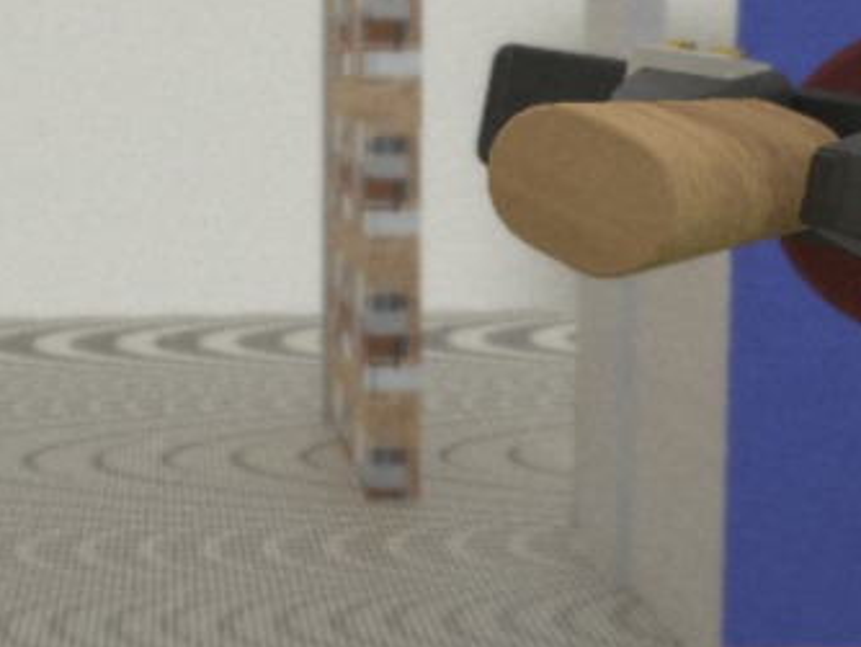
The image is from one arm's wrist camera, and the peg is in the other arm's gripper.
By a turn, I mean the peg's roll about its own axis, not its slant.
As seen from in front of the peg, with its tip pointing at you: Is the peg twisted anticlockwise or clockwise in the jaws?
Clockwise
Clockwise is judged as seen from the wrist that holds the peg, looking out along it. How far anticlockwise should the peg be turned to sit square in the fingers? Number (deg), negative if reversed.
-13
